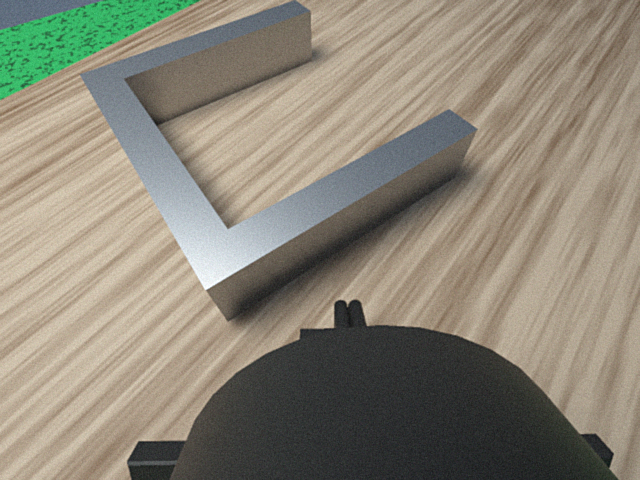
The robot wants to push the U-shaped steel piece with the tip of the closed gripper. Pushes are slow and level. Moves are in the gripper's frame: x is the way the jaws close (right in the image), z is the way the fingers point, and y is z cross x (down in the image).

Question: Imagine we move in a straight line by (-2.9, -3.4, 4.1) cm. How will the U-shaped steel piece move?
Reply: It slides along with almost no turn.
